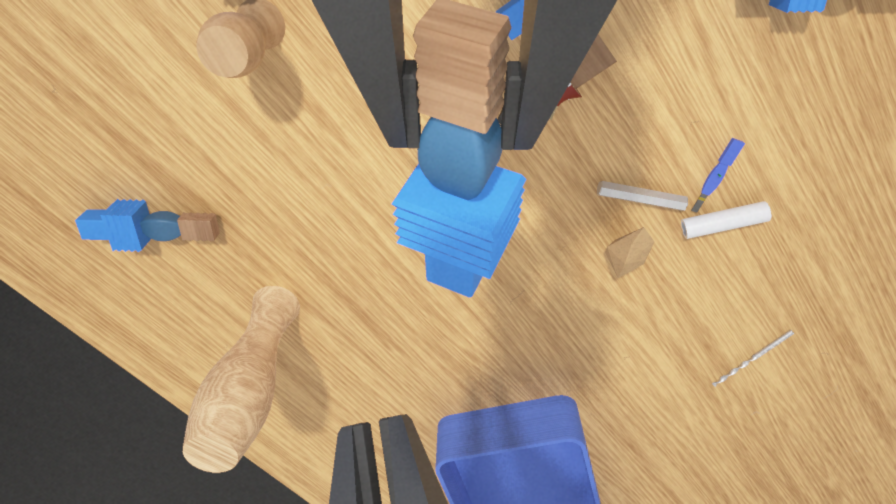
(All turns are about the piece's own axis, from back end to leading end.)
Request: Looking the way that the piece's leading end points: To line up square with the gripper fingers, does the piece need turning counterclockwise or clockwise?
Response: counterclockwise
